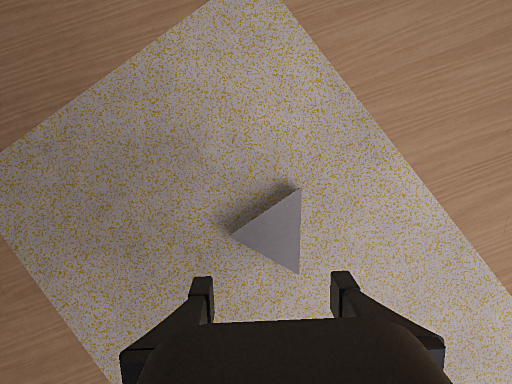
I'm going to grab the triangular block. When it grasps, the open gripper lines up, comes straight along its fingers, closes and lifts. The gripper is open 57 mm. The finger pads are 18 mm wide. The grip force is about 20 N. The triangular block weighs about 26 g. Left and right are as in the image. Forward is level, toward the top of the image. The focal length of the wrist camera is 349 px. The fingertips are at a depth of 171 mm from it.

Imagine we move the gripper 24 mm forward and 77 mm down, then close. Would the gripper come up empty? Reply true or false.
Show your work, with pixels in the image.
Open fingertips: (225, 234) and (304, 231)
Their height above the table: 11 mm
Way in: clear.
The fingers overlap it by 11 mm from their tips.
Width at the pads: 49 mm
Once gripped, the pads press on it head-on.
Weight: about 26 g
Center of mass: (275, 231)
The pads can hold that.
Answer: false
